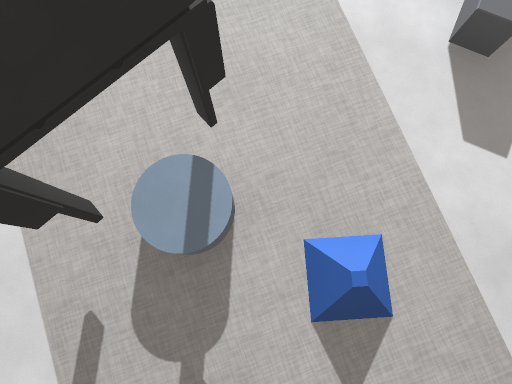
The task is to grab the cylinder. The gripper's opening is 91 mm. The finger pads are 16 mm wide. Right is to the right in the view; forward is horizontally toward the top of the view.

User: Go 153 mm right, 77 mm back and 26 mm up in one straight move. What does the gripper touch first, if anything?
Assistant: Nothing
